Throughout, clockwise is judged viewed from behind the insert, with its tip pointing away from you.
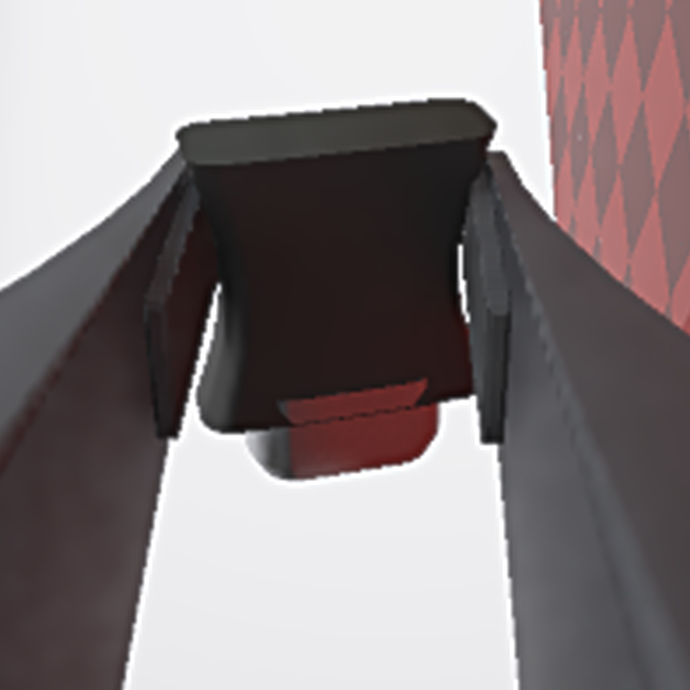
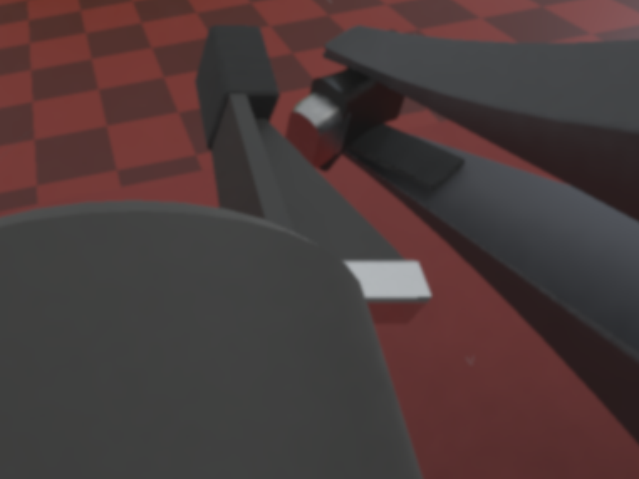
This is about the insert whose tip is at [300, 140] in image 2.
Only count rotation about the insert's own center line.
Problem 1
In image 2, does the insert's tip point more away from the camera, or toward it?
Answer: toward
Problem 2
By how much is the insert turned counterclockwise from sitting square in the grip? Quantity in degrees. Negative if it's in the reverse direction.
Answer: 16
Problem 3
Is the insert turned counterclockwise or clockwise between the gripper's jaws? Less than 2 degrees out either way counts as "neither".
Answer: counterclockwise
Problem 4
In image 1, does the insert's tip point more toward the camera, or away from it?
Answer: away
